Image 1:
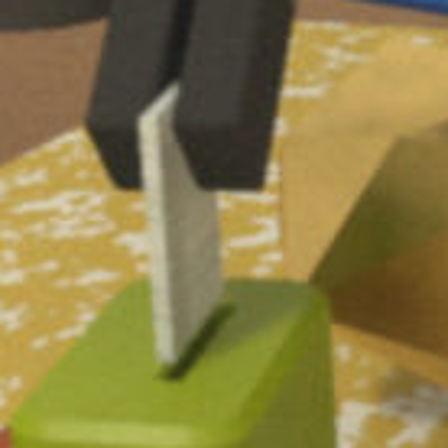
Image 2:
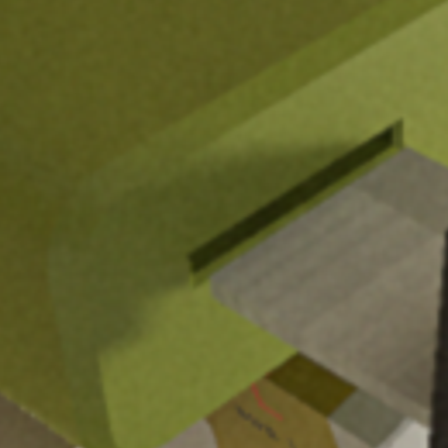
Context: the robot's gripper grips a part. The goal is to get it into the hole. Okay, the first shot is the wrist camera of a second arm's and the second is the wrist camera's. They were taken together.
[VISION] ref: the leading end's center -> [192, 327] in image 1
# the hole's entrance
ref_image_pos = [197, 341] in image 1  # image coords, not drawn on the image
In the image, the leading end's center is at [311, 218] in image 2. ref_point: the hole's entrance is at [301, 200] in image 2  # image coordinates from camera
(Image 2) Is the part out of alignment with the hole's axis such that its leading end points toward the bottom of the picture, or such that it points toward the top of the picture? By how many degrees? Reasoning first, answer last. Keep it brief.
Leading end at [311, 218]
10 mm back along its center line: [396, 266]
If it were straight, that would be at [396, 267]
The difference has a component of 1.3 px toward the top of the picture
At about 11.99 px/mm, that's 1.3 / 11.99 = 0.1 mm
Its rear end leans asin(0.1 / 10) = 1° that way, so its leading end points toward the bottom of the picture
So: 1° down

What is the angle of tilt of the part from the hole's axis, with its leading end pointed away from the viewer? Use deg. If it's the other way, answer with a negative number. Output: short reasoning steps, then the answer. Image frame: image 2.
Leading end at [311, 218]
10 mm back along its center line: [396, 266]
If it were straight, that would be at [396, 267]
The difference has a component of 0.7 px toward the viewer
At about 6.49 px/mm, that's 0.7 / 6.49 = 0.1 mm
Its rear end leans asin(0.1 / 10) = 1° that way, so its leading end points away from the viewer
So: +1

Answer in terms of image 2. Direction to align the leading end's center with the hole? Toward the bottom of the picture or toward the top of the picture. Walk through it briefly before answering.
Leading end at [311, 218], hole at [301, 200]
Gap along the axis ≈ 1.7 mm
Pushed straight in, it lands at [297, 210]
Its miss has a component of 10.2 px toward the bottom of the picture
Scale that way ≈ 11.6 px/mm
Offset = 10.2 / 11.6 = 0.9 mm
So: up

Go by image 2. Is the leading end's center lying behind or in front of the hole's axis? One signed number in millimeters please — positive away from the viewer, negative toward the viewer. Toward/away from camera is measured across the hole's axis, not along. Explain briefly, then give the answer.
Image 2: leading end at [311, 218], hole at [301, 200]
Image 1: leading end at [192, 327], hole at [197, 341]
Let g be the gap along the axis, d the offset away from image 2's camera, and s the offset downward in image 2
s ≈ 0.9 mm
In image 2 it looks 1.5 mm out along the axis: 0.81 g + 0.59 d = 1.5
In image 1 it looks -0.6 mm across the axis (right is positive): -0.92 d - 0.39 s = -0.6
Solving: g = 1.7 mm, d = 0.3 mm
So: +0.3
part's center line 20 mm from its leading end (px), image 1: [182, 181]
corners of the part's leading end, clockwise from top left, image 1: [208, 293], [224, 294], [173, 364], [157, 363]
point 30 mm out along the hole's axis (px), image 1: [179, 119]
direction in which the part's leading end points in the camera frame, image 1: [0.10, 0.93, 0.34]
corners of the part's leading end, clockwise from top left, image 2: [207, 276], [406, 145], [407, 164], [210, 296]
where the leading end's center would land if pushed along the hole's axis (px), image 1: [193, 339]
